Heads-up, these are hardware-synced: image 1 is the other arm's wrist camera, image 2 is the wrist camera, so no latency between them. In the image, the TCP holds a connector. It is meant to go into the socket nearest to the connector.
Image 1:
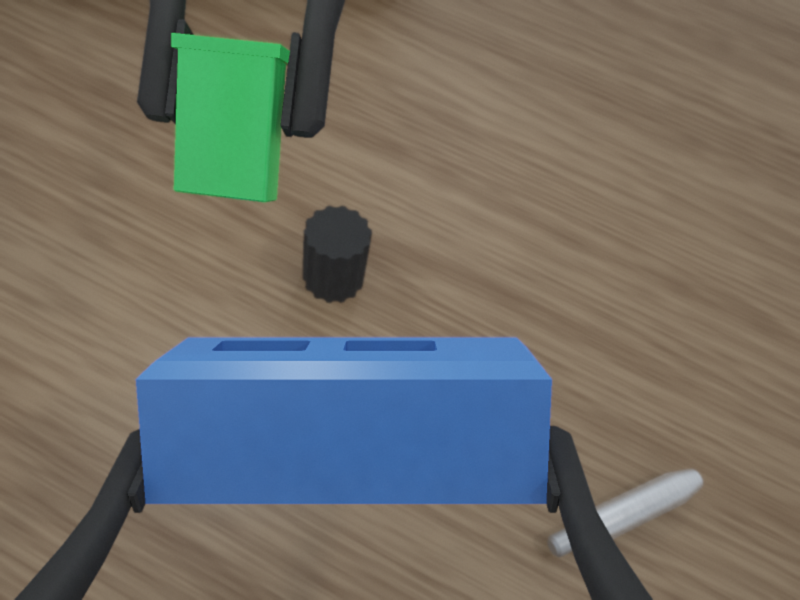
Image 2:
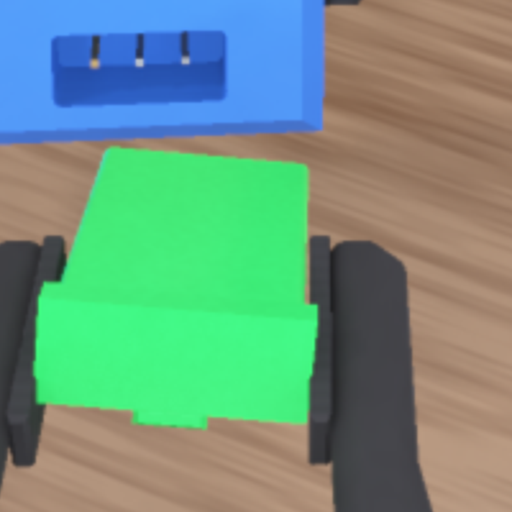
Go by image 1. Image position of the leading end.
(226, 196)

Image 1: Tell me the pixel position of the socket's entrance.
(262, 345)

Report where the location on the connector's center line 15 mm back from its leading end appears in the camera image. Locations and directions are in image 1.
(231, 102)

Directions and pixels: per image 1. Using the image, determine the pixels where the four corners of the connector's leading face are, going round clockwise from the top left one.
(172, 191), (189, 190), (277, 201), (265, 202)

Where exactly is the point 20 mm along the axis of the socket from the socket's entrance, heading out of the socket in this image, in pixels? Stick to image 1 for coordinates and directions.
(257, 230)

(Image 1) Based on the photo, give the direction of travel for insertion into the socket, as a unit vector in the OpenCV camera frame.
[0.00, 0.98, 0.18]

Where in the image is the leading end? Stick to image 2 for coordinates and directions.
(204, 194)

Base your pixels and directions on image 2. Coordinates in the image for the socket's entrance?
(139, 68)

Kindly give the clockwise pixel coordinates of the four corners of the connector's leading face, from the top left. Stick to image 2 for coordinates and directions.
(105, 144), (309, 162), (301, 242), (99, 225)

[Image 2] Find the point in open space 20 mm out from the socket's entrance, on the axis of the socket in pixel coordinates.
(139, 164)

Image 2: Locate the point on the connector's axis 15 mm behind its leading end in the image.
(187, 289)

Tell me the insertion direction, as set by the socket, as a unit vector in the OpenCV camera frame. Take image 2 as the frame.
[-0.13, -0.28, 0.95]

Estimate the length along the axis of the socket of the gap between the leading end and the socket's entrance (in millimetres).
26

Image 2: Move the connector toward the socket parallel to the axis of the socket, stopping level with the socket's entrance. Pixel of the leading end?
(194, 66)

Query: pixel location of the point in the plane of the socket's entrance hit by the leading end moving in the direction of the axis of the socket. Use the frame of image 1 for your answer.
(233, 345)

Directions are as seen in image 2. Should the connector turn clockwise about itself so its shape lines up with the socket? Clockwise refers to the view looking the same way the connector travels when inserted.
No

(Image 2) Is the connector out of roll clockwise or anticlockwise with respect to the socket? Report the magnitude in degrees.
5.2° clockwise

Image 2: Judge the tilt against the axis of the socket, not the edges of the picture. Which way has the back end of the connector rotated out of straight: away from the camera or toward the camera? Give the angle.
Toward the camera, 2.0°

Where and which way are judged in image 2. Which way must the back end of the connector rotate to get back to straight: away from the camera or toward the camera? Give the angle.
Away from the camera, 2.0°

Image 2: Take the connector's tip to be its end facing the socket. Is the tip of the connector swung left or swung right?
It's swung right.

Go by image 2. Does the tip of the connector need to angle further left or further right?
Further left

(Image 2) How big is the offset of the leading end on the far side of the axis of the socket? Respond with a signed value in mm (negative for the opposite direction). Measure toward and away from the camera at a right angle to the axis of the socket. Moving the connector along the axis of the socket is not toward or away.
0

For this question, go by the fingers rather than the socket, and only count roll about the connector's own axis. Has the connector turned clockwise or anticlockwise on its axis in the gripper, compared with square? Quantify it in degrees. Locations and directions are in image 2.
5.2° clockwise
